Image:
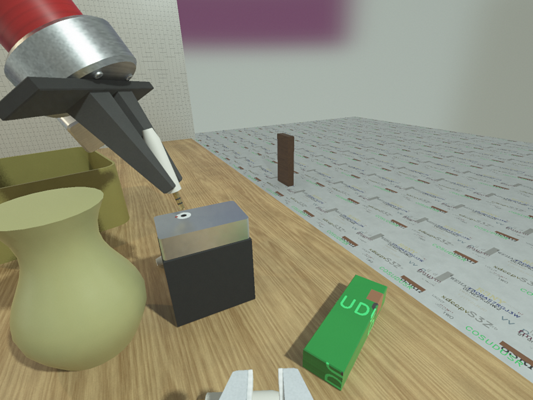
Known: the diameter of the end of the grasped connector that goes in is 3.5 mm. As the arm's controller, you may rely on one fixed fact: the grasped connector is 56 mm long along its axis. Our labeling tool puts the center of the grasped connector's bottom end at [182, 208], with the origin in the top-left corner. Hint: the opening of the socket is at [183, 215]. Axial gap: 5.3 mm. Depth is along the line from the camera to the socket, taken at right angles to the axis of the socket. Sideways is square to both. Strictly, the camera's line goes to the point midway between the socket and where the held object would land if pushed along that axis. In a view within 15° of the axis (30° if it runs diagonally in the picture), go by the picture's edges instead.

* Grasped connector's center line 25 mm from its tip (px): [167, 175]
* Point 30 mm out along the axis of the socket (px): [176, 175]
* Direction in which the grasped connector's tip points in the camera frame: [0.27, 0.88, 0.38]
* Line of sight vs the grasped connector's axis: 73°
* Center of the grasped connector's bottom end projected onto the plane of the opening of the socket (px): [183, 215]

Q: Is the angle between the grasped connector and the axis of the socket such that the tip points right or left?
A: Right

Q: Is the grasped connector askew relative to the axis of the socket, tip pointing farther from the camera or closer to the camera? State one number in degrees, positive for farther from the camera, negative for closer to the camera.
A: -7

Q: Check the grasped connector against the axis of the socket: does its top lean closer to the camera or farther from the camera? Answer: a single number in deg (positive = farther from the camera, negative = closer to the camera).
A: 7
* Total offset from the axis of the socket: 0.2 mm
